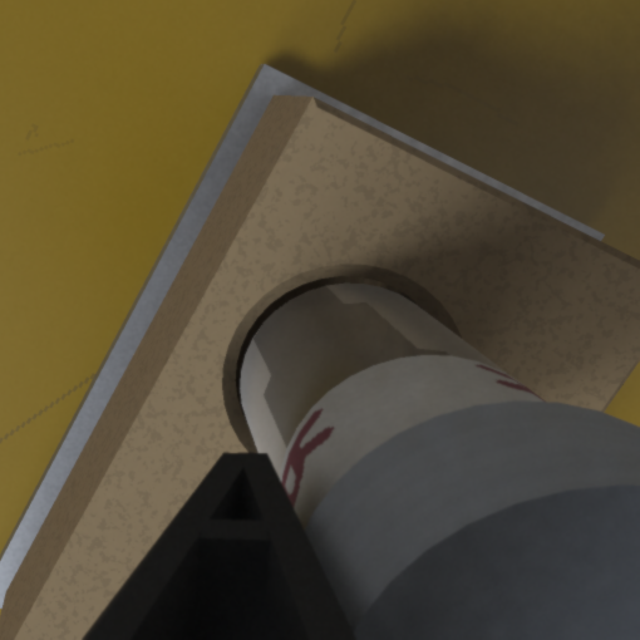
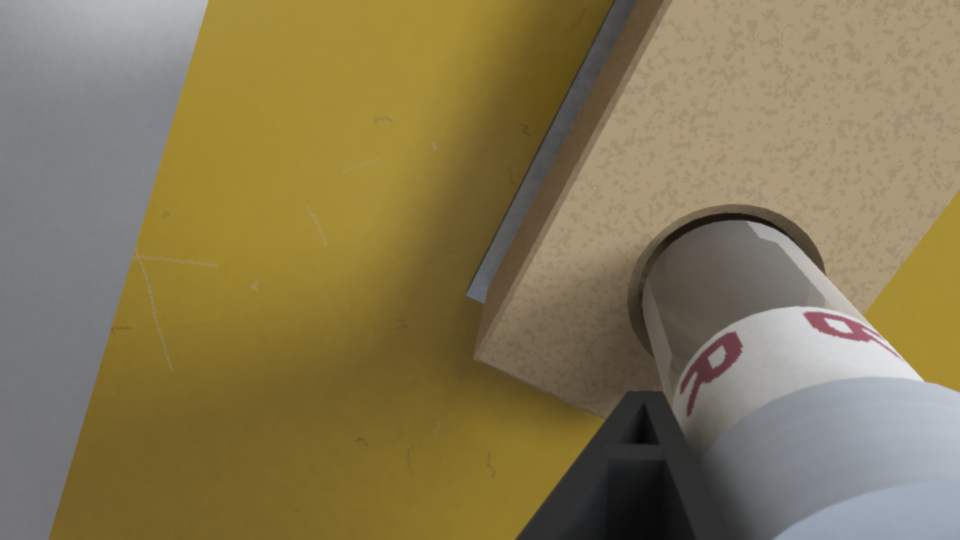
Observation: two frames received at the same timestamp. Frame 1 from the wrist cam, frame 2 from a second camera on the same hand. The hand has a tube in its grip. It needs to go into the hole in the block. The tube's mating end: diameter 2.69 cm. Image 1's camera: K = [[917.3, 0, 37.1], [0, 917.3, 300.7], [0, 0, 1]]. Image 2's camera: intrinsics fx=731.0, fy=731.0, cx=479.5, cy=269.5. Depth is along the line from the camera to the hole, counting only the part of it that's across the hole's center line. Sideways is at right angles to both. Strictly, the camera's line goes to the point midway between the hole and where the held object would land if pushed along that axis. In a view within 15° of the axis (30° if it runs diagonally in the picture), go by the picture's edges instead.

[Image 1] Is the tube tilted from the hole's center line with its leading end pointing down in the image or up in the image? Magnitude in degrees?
0 degrees
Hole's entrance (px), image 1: [343, 381]
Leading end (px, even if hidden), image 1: [343, 381]
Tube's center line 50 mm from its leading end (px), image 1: [487, 579]
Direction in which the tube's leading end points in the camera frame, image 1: [0.10, -0.22, 0.97]
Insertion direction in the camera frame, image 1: [0.10, -0.22, 0.97]
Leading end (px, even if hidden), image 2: [725, 297]
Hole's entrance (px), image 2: [725, 297]
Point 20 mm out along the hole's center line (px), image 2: [757, 355]
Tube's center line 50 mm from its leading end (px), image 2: [837, 499]
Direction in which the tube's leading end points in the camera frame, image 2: [0.09, -0.36, 0.93]
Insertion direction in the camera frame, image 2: [0.09, -0.36, 0.93]
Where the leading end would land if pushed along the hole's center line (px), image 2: [725, 297]
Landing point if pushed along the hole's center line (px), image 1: [342, 381]
